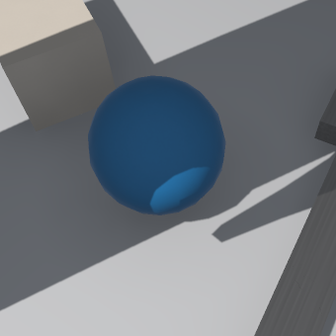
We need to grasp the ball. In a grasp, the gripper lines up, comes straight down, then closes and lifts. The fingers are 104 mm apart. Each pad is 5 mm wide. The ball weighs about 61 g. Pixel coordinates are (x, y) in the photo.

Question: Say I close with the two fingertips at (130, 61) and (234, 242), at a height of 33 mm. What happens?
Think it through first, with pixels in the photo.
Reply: Way in: clear.
The fingers overlap it by 24 mm from their tips.
Width at the pads: 55 mm
Once gripped, the pads press on it about 20° from head-on.
Weight: about 61 g
Center of mass: (157, 147), 7 mm horizontally from the middle of where it's gripped
The pads can hold that.
Answer: It's held firmly, and lifts cleanly.
